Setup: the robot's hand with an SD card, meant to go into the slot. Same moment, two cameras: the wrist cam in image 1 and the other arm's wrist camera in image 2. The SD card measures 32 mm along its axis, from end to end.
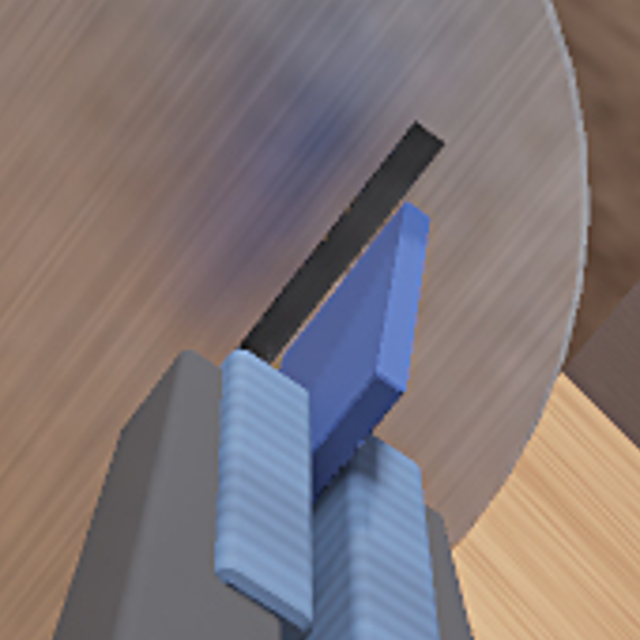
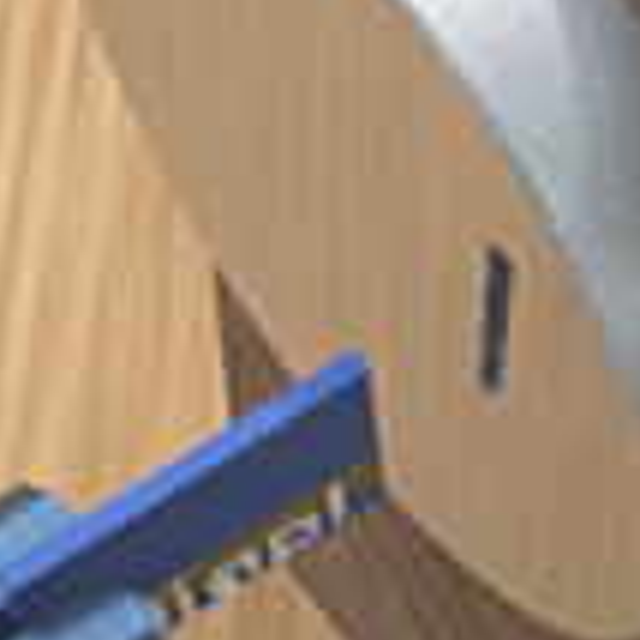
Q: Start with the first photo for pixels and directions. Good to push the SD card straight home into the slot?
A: Not yet. Tilt the SD card's tail end 5 degrees right, pivoting on its leading end. Move the SD card 1.1 mm right and 1.4 mm towards the camera. Then slide it straight in.
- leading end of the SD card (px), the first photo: (317, 335)
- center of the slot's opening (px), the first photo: (330, 259)
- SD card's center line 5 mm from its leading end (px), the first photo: (310, 361)
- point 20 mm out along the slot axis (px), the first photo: (333, 355)
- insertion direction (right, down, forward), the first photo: [0.00, -0.37, 0.93]
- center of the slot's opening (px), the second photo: (494, 329)
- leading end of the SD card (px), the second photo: (372, 424)
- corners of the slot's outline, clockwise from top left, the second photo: (489, 238), (513, 265), (499, 411), (478, 385)
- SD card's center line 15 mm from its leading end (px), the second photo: (211, 524)
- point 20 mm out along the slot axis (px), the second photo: (292, 469)
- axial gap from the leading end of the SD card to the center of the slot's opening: 12.2 mm
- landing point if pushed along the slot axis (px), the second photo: (494, 339)
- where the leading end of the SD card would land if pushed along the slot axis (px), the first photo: (315, 277)

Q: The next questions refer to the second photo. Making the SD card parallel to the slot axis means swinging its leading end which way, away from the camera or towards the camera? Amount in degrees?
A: 5 degrees away

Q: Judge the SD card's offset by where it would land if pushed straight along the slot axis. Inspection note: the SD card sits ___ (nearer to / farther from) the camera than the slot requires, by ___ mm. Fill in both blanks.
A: Farther from, 1.7 mm

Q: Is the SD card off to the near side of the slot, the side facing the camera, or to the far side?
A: far
